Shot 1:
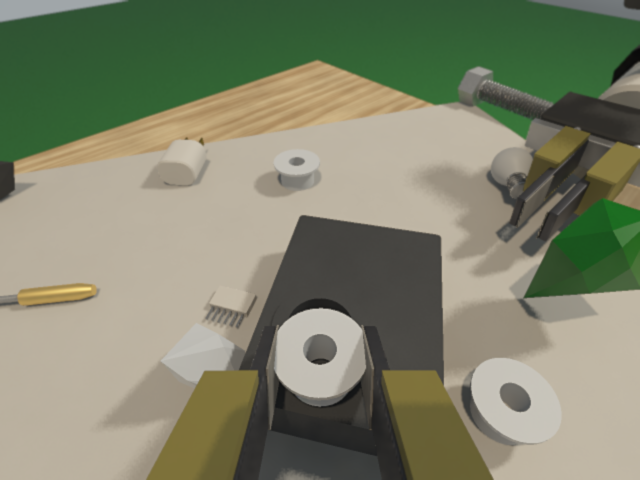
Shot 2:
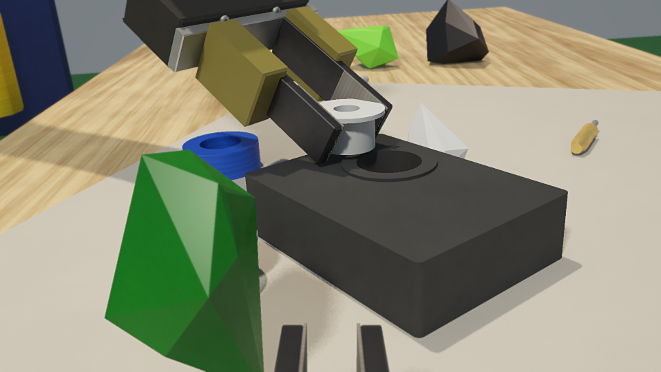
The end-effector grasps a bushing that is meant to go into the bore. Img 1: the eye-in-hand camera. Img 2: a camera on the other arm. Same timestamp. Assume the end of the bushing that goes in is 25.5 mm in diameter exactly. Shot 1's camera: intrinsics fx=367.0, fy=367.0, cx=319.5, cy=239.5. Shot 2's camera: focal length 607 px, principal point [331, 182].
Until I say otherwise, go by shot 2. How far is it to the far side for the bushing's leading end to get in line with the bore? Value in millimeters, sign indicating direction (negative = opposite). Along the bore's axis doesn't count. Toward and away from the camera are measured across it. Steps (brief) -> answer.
Shot 2: bottom at [347, 145], bore at [388, 161]
Shot 1: bottom at [320, 372], bore at [320, 325]
Let g be the gap along the axis, d the offset away from shot 2's camera, and s the offset to the right in shot 2
s ≈ -18.4 mm
In shot 2 it looks 7.5 mm out along the axis: 0.94 g + 0.34 d + 0.01 s = 7.5
In shot 1 it looks 0.2 mm across the axis (right is positive): -0.79 d - 0.61 s = 0.2
Solving: g = 3.1 mm, d = 14.0 mm
So: -14.0
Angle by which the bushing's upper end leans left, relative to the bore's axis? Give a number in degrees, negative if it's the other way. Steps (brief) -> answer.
Bottom at [347, 145]
10 mm back along its center line: [347, 125]
If it were straight, that would be at [346, 125]
The difference has a component of 0.5 px right
At about 2.19 px/mm, that's 0.5 / 2.19 = 0.2 mm
Its upper end leans asin(0.2 / 10) = 1° that way, so its bottom points left
So: -1
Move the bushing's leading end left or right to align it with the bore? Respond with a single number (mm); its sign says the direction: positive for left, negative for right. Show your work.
Bottom at [347, 145], bore at [388, 161]
Gap along the axis ≈ 3.1 mm
Pushed straight in, it lands at [347, 152]
Its miss has a component of 40.8 px left
Scale that way ≈ 2.21 px/mm
Offset = 40.8 / 2.21 = 18.5 mm
So: -18.5
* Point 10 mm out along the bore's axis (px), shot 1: [320, 312]
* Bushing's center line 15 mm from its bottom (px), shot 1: [320, 352]
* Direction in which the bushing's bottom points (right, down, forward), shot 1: [0.02, 0.72, 0.69]
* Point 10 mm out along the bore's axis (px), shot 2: [388, 139]
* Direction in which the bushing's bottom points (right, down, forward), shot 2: [0.03, 0.93, 0.37]
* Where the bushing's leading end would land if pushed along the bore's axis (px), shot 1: [320, 376]
